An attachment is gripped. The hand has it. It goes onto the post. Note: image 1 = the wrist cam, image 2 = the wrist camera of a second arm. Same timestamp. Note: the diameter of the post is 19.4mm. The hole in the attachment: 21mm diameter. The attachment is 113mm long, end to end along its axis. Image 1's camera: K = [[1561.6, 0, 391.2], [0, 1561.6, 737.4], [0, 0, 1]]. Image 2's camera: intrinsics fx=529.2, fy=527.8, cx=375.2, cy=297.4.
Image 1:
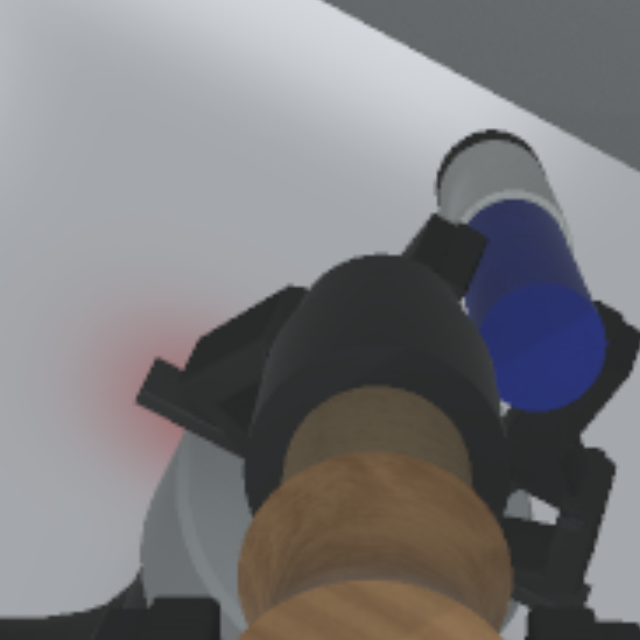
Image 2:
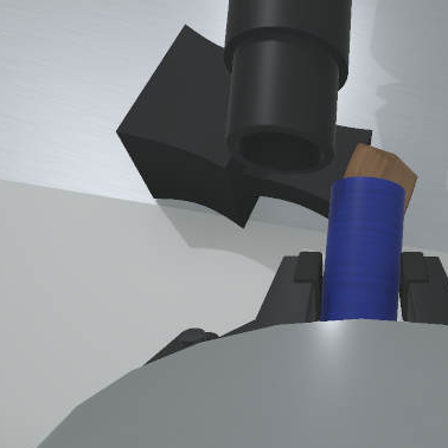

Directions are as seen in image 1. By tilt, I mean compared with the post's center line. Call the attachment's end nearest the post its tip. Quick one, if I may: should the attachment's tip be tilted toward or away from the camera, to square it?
Toward
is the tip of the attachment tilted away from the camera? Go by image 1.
yes
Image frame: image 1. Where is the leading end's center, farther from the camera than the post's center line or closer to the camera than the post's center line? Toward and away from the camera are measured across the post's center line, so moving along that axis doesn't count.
closer
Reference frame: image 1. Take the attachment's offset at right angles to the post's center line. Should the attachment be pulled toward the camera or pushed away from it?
pushed
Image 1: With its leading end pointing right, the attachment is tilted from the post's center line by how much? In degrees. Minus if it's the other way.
1
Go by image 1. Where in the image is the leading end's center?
(380, 345)
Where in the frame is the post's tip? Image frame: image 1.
(540, 348)
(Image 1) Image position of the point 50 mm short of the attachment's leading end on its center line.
(377, 465)
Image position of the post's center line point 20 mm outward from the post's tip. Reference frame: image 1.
(555, 395)
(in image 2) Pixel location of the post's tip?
(368, 191)
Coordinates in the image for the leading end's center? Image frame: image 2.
(280, 152)
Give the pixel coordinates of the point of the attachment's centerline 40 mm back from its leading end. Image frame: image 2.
(291, 9)
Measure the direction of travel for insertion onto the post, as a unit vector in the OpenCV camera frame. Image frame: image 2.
[-0.07, 0.98, -0.16]
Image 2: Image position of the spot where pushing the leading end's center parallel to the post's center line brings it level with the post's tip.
(278, 169)
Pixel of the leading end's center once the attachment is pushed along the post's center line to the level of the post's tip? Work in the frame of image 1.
(380, 335)
